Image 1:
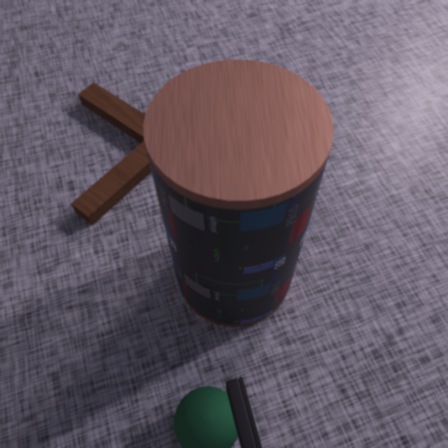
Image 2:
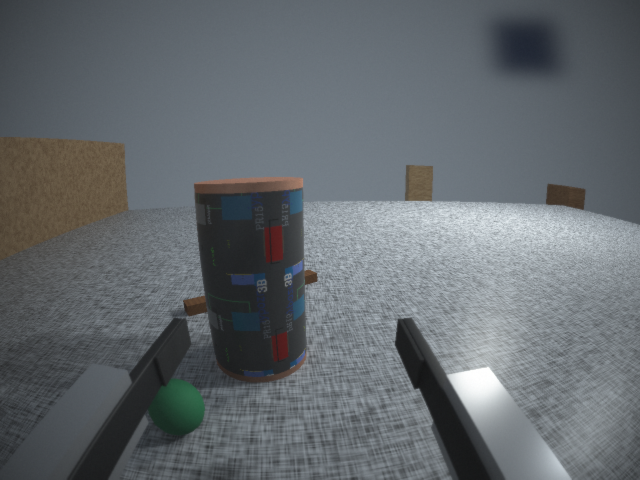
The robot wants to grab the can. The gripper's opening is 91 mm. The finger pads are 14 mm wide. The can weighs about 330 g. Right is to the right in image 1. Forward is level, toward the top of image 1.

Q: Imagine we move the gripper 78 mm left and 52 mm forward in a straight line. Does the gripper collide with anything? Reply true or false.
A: true
